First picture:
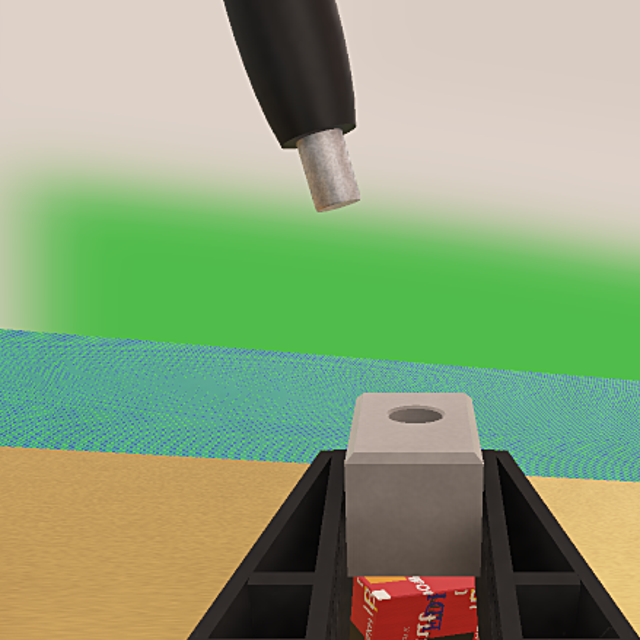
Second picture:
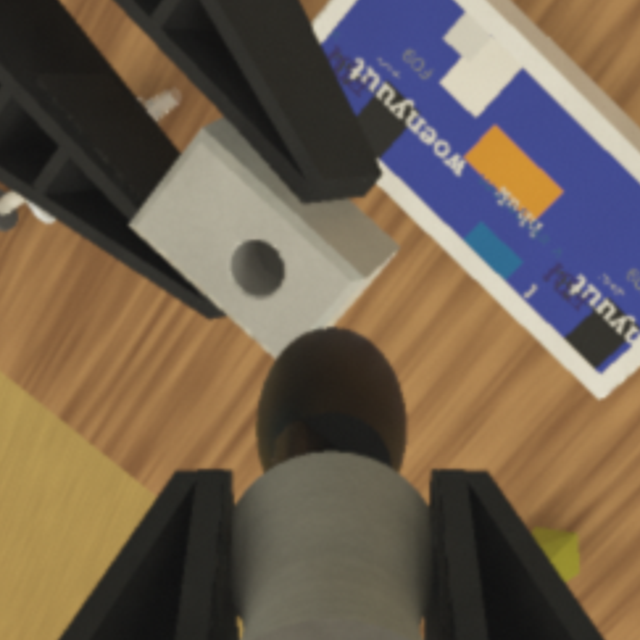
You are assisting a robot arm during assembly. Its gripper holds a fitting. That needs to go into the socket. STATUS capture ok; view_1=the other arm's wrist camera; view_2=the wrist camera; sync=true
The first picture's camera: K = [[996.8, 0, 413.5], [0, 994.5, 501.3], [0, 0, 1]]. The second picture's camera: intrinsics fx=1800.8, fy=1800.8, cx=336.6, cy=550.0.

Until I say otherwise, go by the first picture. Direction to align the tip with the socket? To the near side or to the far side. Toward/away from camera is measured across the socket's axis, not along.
Near side
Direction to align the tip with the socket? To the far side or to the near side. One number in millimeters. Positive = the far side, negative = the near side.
-15
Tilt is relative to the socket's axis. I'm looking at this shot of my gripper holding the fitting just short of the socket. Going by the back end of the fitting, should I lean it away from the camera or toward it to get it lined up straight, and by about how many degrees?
Toward the camera, 12°
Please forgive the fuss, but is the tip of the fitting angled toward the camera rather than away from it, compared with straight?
Yes
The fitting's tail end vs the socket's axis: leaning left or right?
Left
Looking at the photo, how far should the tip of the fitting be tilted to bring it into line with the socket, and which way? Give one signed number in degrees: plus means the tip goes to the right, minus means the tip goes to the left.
-16°
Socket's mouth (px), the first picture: (415, 414)
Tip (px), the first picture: (338, 205)
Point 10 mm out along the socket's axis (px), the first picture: (415, 341)
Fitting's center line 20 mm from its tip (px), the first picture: (296, 57)
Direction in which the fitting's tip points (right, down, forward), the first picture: [0.27, 0.94, 0.19]
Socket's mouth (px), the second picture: (256, 269)
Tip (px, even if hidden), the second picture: (331, 356)
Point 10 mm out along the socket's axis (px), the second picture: (227, 291)
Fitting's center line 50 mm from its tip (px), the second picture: (331, 494)
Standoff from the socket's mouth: 25 mm
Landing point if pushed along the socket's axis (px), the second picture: (397, 292)
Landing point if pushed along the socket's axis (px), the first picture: (343, 383)
